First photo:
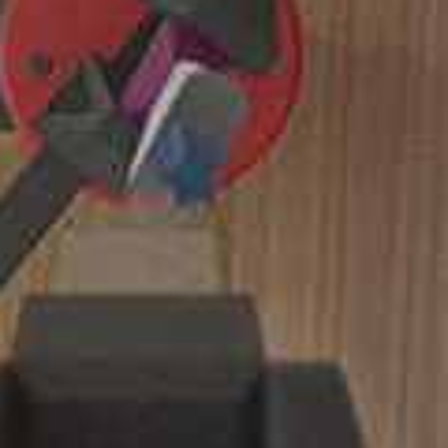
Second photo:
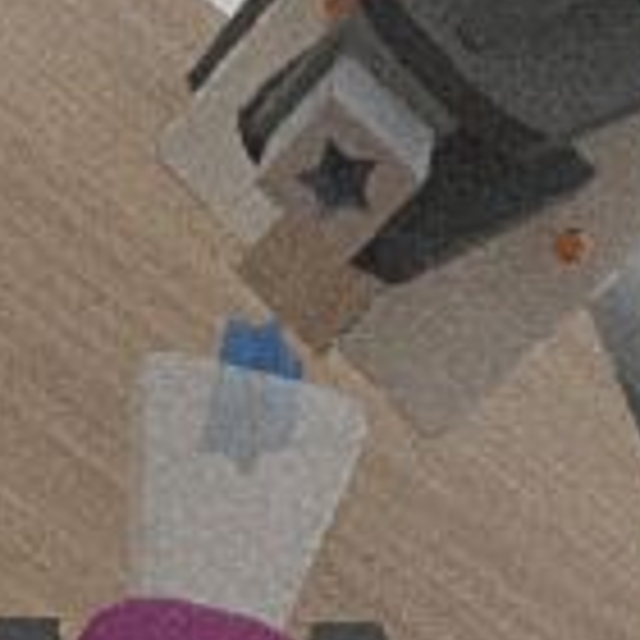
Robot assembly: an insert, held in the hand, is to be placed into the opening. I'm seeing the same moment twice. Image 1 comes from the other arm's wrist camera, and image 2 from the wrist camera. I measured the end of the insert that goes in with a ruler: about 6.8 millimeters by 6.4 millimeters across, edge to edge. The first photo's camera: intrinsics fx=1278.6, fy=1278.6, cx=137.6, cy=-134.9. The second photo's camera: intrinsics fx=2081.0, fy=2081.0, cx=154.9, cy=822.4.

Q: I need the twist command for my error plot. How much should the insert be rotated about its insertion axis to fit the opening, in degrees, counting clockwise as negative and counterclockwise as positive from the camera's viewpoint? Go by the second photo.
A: -28°

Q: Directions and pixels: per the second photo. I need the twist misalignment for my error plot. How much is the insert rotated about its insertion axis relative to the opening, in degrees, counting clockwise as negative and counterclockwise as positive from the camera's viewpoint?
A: 28°

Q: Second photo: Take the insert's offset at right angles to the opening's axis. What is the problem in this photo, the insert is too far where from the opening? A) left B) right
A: A

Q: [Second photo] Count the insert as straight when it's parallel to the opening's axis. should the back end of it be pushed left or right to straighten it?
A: left

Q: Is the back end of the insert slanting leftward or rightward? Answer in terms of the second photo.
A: It slants rightward.

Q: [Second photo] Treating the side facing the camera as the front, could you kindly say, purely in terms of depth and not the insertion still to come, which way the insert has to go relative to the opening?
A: Toward the front
